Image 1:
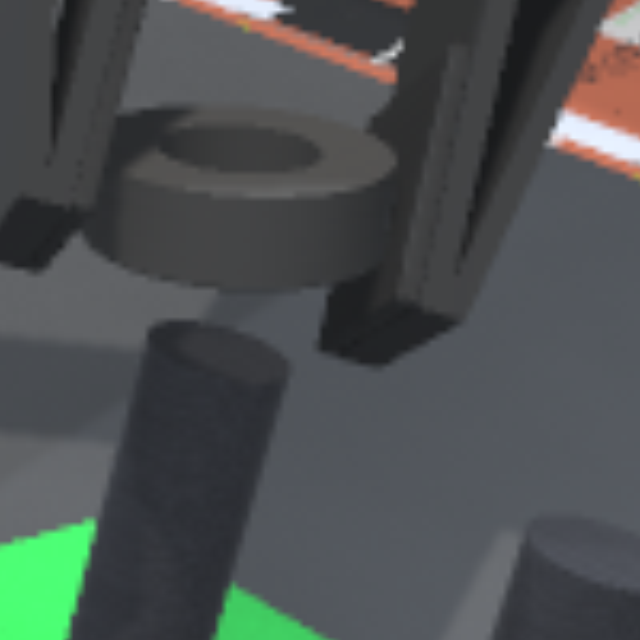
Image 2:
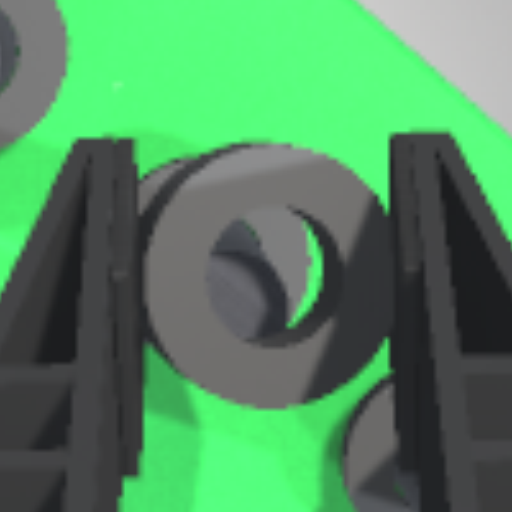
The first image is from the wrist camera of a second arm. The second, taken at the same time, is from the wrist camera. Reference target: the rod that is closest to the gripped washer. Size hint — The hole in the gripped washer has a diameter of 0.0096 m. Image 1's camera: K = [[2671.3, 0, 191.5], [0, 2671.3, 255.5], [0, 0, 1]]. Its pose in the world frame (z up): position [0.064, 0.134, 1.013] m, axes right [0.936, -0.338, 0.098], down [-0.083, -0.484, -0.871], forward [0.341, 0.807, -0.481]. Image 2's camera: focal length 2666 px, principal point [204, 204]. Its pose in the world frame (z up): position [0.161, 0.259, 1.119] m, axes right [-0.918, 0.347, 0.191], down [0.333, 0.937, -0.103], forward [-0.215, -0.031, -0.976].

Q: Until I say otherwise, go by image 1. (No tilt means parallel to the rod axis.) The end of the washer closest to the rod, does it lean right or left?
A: It leans right.
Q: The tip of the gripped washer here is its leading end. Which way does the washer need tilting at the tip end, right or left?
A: Left
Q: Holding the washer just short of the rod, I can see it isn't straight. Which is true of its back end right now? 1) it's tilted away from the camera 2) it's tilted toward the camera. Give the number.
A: 2
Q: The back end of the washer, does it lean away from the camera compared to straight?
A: No
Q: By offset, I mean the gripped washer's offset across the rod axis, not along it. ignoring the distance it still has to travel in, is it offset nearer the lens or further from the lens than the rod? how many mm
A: nearer the lens, 4 mm
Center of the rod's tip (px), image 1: [219, 350]
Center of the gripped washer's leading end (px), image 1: [233, 240]
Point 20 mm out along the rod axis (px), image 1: [306, 37]
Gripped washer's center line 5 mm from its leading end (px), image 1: [239, 157]
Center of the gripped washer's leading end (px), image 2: [255, 269]
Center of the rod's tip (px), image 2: [228, 312]
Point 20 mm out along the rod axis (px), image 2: [242, 348]
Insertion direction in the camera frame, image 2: [-0.04, -0.08, 1.00]
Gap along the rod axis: 8 mm
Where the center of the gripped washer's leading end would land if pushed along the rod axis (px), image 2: [248, 258]
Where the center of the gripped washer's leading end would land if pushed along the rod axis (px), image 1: [198, 368]
